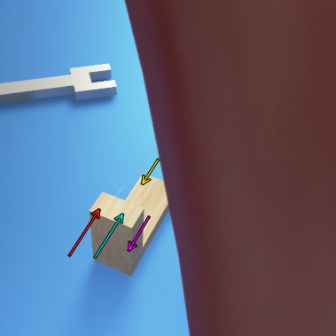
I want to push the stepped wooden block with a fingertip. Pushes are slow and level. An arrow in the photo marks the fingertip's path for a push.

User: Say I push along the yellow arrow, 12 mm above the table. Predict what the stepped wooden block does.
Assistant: It slides along with almost no turn.
